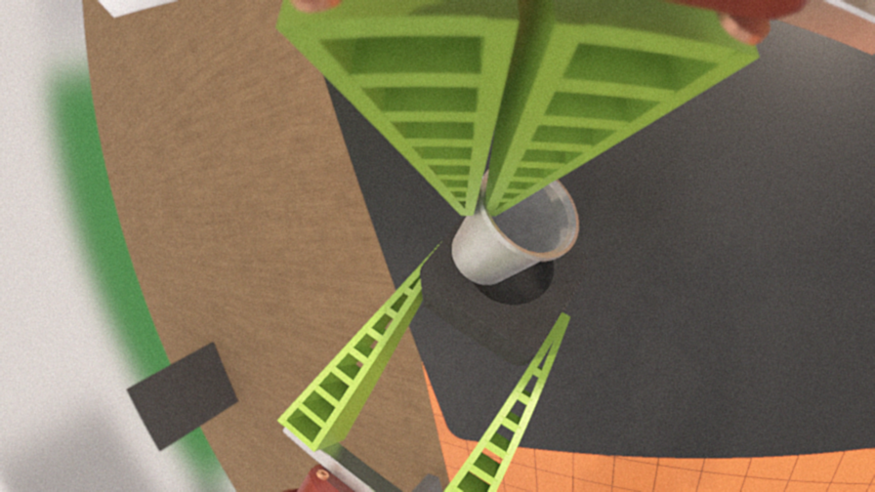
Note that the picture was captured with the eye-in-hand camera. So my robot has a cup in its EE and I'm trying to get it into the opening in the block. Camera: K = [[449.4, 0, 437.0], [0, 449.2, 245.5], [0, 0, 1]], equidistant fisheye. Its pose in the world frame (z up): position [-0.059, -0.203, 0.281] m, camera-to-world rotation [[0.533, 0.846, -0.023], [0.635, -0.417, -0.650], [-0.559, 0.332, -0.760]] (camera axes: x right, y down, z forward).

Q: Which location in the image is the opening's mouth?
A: (511, 264)

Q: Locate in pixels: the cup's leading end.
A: (481, 254)

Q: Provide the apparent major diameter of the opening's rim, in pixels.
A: 87 px

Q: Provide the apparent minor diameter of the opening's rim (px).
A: 75 px

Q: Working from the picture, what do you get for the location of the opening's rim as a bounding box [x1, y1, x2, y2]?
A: [467, 228, 553, 304]

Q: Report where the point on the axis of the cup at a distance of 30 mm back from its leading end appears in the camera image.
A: (525, 212)

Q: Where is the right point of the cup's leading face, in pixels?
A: (509, 266)

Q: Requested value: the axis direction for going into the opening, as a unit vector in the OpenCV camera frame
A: [0.02, 0.53, 0.85]

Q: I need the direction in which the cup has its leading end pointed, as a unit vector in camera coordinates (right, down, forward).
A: [-0.35, 0.43, 0.83]

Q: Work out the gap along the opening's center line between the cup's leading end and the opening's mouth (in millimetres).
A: 6.0 mm

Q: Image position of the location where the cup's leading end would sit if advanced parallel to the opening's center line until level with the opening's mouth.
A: (480, 263)

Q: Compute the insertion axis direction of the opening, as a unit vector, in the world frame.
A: [0.44, -0.76, -0.48]

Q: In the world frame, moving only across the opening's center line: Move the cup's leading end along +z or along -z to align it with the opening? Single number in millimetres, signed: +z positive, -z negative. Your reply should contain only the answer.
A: -5.4

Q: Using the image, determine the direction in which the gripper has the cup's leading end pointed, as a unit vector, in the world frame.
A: [0.16, -0.94, -0.29]

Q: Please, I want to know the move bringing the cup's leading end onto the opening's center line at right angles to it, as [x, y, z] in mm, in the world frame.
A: [6.5, 7.2, -5.4]

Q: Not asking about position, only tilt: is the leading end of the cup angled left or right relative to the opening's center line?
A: Left

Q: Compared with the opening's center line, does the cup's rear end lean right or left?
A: Right
